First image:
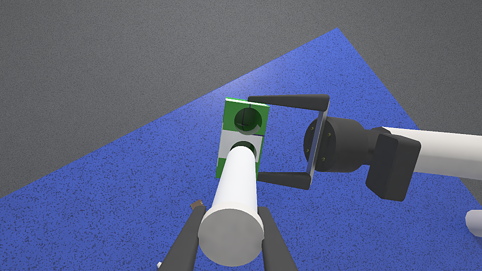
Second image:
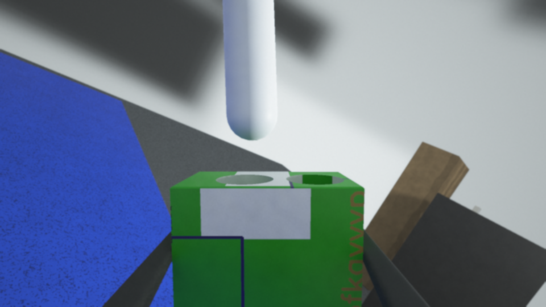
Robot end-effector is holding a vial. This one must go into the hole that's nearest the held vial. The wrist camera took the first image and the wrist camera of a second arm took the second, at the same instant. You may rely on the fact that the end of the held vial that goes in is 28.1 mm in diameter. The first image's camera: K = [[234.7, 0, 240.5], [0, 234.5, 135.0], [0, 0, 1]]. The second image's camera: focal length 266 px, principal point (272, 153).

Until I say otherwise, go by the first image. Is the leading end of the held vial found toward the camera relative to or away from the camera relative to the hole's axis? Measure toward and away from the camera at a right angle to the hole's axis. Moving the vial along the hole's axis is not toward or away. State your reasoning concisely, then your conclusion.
The first image: tip at (241, 155), hole at (243, 154)
The second image: tip at (252, 140), hole at (245, 179)
Let g be the gap along the axis, d the offset away from the first image's camera, and s the offset to the right in the first image
s ≈ -2.2 mm
In the first image it looks 1.3 mm out along the axis: 0.3 g + 0.95 d + 0.01 s = 1.3
In the second image it looks 21.3 mm out along the axis: 0.98 g - 0.05 d - 0.17 s = 21.3
Solving: g = 21.1 mm, d = -5.3 mm
=> toward
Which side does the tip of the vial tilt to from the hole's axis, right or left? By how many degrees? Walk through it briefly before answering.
Tip at (241, 155)
50 mm back along its center line: (239, 174)
If it were straight, that would be at (245, 173)
The difference has a component of 6.4 px left
At about 1.19 px/mm, that's 6.4 / 1.19 = 5.4 mm
Its back end leans asin(5.4 / 50) = 6° that way, so its tip points right
=> right, 6°
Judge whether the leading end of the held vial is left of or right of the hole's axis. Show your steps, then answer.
Tip at (241, 155), hole at (243, 154)
Gap along the axis ≈ 21.0 mm
Pushed straight in, it lands at (240, 150)
Its miss has a component of 1.9 px left
Scale that way ≈ 0.88 px/mm
Offset = 1.9 / 0.88 = 2.2 mm
=> left
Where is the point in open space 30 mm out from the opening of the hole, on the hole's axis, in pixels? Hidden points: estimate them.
(245, 162)
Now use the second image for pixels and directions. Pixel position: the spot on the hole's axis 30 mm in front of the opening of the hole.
(244, 123)
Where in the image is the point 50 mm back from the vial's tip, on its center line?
(249, 50)
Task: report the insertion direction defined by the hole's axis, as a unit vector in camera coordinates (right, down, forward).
[0.00, 1.00, 0.08]
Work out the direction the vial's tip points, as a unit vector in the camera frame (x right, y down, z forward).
[0.04, 1.00, -0.02]
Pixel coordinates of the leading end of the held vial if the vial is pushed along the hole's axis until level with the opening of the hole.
(253, 177)
